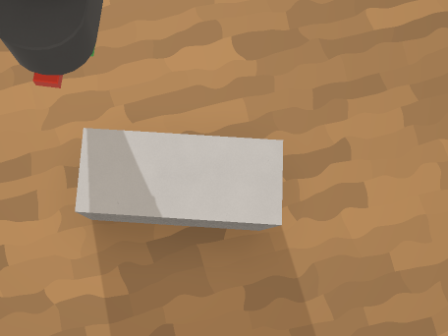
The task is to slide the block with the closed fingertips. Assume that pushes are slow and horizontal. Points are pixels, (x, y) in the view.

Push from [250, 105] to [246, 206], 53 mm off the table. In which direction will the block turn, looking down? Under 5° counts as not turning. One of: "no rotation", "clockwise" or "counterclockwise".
clockwise
